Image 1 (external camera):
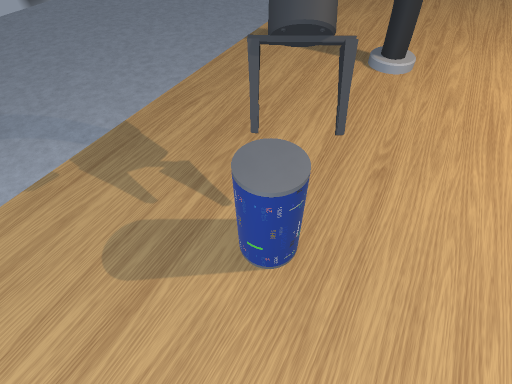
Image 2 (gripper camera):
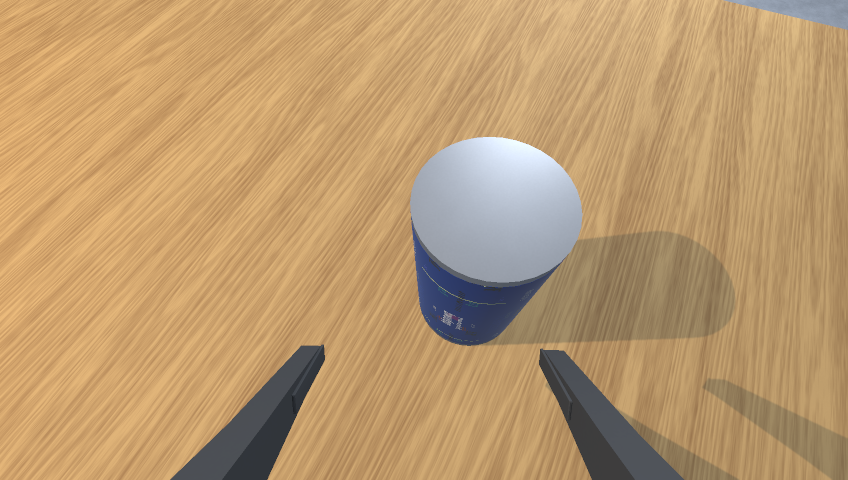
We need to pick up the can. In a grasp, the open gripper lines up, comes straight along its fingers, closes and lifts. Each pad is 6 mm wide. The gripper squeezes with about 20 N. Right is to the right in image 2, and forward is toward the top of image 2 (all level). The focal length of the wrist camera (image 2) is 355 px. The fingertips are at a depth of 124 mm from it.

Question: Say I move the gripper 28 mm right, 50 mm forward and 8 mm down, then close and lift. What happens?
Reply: It's held firmly, and lifts cleanly.
